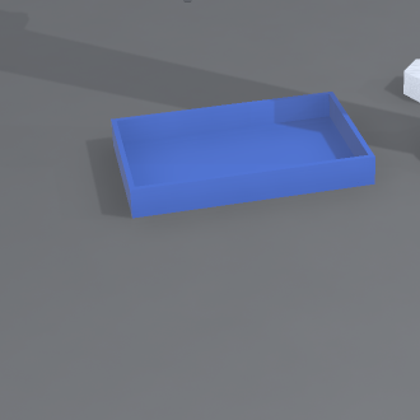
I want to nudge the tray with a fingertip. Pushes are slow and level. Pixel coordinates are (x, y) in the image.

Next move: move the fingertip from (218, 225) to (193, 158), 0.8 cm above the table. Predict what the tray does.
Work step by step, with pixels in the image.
In the image, it goes mostly up.
The center of mass is at (239, 156).
The push's line passes left of the center of mass.
Pushing up, left of the center of mass, turns it clockwise.
Answer: It slides, and turns clockwise by about 30° (seen from above).
